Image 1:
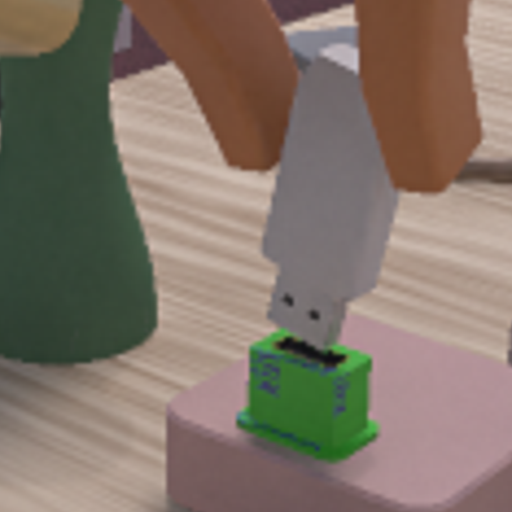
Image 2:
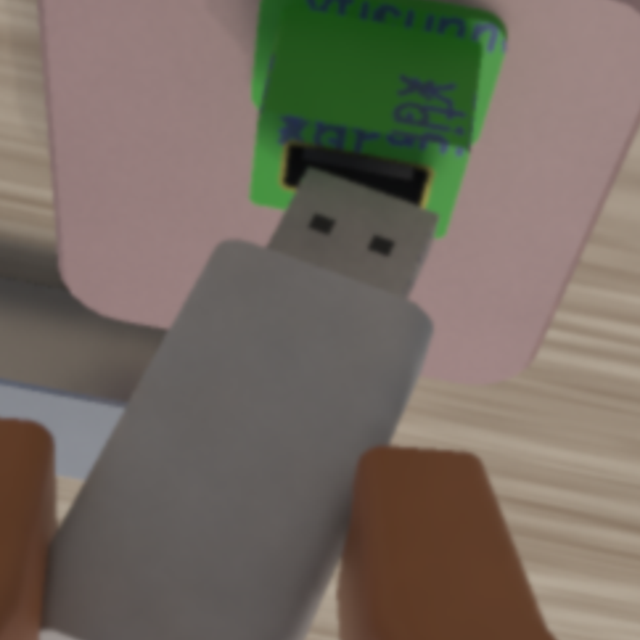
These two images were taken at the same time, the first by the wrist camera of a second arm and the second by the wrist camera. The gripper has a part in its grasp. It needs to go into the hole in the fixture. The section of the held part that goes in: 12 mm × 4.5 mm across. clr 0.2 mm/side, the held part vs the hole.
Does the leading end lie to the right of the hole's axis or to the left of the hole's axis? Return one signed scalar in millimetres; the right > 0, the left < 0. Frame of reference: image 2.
+1.7
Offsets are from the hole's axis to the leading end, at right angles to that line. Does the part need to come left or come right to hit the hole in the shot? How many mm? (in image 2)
Left, 1.7 mm
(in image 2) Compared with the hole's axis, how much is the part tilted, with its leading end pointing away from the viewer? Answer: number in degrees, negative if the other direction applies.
+1
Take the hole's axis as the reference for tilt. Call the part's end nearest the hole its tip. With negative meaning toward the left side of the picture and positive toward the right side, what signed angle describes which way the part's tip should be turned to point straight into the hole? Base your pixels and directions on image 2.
-13°
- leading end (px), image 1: (301, 331)
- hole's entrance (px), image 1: (310, 351)
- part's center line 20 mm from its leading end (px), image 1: (327, 228)
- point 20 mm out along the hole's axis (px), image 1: (314, 239)
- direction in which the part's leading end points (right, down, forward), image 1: [-0.16, 0.79, 0.59]
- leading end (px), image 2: (370, 208)
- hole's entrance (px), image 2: (355, 177)
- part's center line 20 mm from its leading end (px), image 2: (286, 379)
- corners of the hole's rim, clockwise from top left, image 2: (288, 142), (431, 169), (419, 211), (282, 185)
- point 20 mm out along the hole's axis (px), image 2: (323, 360)
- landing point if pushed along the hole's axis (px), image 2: (375, 180)
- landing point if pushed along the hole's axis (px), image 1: (301, 349)
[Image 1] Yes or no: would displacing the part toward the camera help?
Yes
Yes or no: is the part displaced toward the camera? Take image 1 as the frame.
No
